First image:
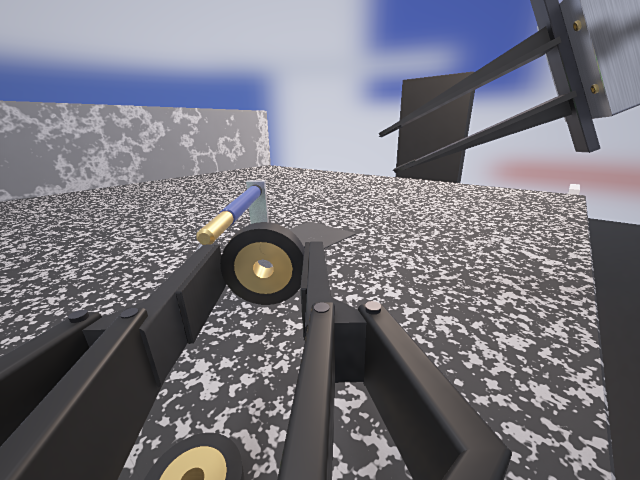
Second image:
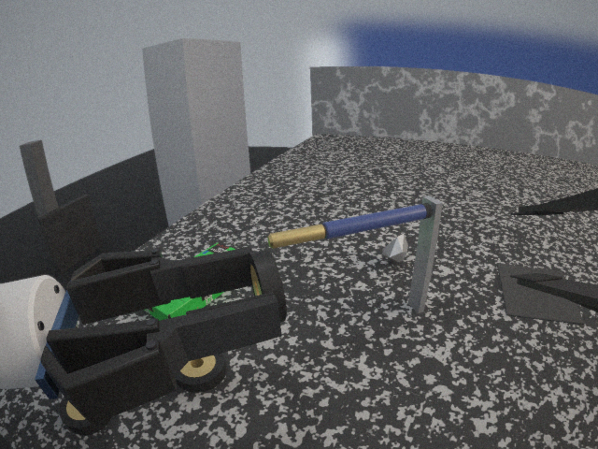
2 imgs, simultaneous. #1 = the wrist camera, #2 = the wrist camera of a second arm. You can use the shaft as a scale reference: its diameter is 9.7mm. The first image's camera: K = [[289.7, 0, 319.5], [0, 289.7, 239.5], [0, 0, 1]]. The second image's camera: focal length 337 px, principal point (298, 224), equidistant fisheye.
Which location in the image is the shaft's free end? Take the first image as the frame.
(204, 238)

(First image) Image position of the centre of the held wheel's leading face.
(266, 259)

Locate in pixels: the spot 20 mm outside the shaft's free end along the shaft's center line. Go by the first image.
(187, 254)

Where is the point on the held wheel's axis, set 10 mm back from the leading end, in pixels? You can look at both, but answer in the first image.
(263, 268)

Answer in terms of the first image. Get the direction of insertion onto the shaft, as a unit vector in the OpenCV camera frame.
[0.01, -0.36, 0.93]

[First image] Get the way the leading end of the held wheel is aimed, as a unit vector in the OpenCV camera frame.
[-0.01, -0.37, 0.93]

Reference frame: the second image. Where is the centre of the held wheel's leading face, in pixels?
(275, 285)

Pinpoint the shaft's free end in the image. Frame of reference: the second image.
(268, 241)

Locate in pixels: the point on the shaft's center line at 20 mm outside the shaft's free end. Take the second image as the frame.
(237, 247)

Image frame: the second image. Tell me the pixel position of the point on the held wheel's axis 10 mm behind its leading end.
(258, 289)

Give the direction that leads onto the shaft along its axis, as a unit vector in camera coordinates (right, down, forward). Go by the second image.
[0.95, -0.17, 0.27]

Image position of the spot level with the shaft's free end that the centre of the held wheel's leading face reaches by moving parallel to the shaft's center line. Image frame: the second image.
(284, 283)

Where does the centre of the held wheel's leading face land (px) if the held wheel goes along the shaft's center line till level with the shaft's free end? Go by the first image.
(268, 255)

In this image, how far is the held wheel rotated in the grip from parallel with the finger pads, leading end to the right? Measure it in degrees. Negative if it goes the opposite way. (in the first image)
0

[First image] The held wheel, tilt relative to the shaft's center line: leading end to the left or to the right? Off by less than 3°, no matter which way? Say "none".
none

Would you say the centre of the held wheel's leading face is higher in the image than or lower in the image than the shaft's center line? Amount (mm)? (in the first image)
9.4 mm lower

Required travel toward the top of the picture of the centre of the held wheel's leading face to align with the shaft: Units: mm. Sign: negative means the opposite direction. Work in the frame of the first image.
9.4

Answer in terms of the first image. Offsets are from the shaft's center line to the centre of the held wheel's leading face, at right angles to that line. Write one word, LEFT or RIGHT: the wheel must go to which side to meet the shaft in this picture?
LEFT
